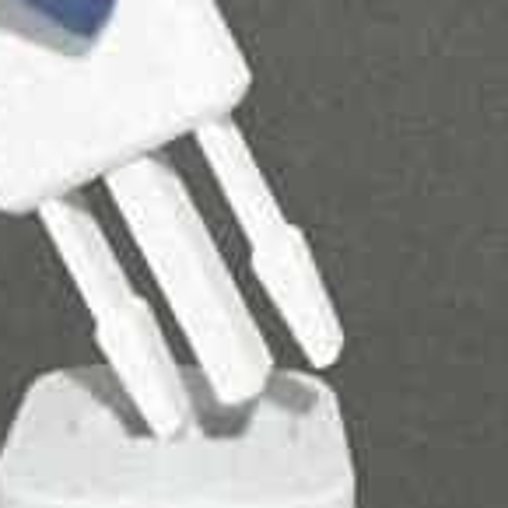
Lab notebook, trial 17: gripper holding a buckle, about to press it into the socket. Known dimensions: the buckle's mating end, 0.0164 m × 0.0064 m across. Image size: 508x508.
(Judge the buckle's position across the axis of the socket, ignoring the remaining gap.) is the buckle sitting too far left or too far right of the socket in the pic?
too far right
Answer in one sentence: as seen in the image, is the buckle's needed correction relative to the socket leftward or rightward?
Its needed correction is leftward.
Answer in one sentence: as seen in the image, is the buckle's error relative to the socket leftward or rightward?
Its error is rightward.
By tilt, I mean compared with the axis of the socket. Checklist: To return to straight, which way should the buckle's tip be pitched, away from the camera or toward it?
The tip should be pitched 2.5° away from the camera.
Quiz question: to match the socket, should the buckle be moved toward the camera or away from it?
Away from it
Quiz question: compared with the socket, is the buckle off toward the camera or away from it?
Toward it
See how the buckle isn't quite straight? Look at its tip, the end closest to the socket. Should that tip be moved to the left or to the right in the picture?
Left
